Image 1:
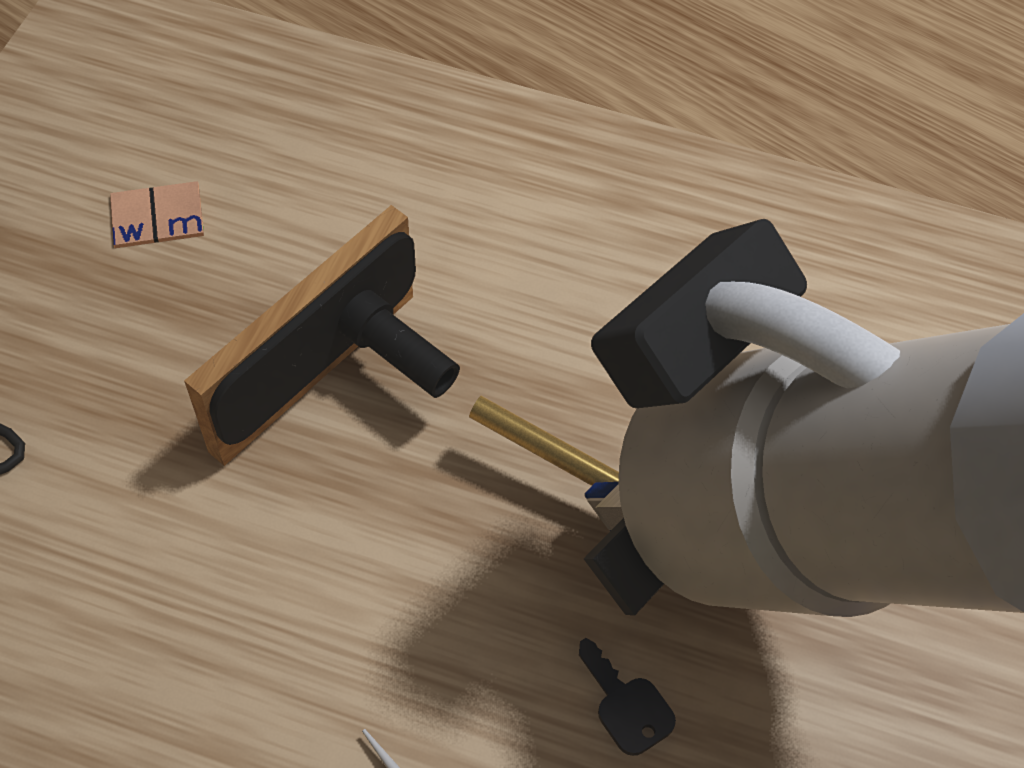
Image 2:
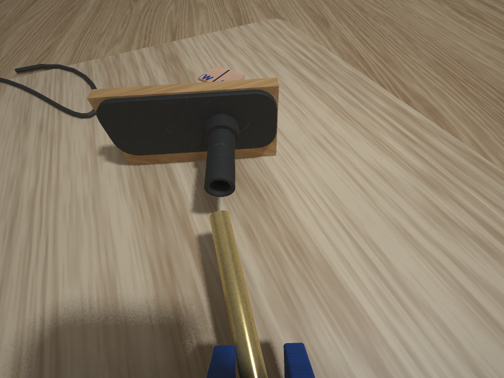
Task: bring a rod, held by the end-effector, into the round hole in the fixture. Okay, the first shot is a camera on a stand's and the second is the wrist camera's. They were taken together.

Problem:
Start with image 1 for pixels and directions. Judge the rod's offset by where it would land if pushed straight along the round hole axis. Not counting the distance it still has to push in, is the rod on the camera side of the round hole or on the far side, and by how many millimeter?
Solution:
On the far side, 1.6 mm.
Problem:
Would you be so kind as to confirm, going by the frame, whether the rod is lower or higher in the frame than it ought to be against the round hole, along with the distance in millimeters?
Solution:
Lower, 0.7 mm
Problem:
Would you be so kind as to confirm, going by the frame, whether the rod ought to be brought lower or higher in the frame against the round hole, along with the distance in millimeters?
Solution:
Higher, 0.7 mm
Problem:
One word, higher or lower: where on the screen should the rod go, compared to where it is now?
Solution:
higher
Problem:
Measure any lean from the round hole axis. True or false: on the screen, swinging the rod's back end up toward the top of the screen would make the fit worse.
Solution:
True
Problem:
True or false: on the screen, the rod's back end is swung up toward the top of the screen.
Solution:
True
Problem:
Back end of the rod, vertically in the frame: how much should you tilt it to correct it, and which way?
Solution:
9°, down
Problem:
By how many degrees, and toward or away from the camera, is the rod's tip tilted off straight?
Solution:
10 degrees, toward the camera.
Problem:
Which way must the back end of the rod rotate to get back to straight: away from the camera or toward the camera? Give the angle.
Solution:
Toward the camera, 10°
